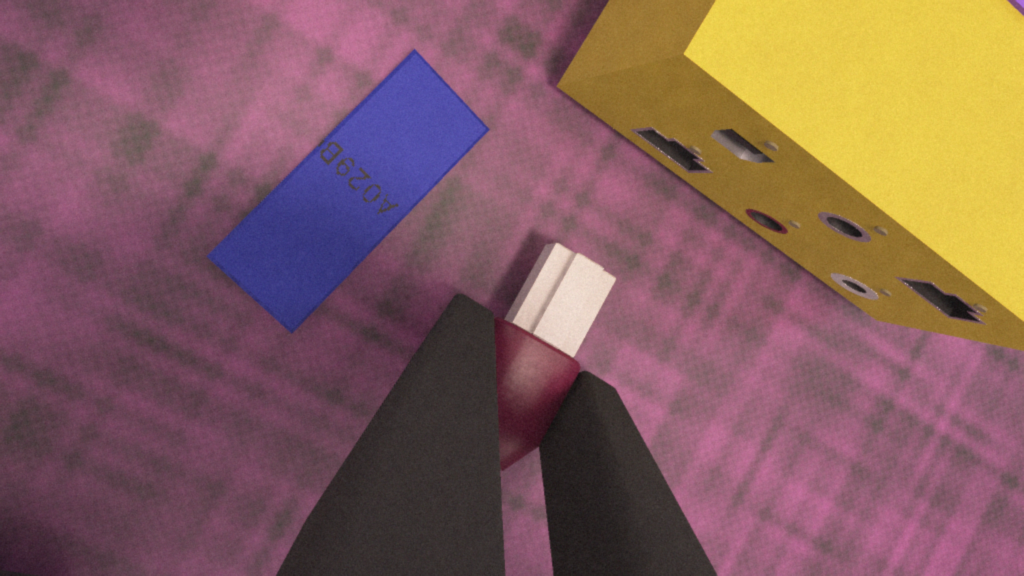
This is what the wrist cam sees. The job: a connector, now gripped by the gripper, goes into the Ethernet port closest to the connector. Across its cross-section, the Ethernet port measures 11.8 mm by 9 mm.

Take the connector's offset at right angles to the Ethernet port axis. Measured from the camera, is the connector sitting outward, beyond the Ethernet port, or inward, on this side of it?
Outward

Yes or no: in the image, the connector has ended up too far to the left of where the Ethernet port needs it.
Yes

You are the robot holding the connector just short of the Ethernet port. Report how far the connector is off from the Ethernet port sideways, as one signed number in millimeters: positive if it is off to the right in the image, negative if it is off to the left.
-3.4 mm

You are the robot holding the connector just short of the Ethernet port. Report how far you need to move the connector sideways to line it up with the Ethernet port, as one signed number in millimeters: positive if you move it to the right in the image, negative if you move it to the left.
+3.4 mm

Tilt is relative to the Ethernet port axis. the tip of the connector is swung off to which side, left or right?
left

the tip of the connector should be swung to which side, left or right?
right

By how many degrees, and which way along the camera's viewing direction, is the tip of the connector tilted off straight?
2° away from the camera
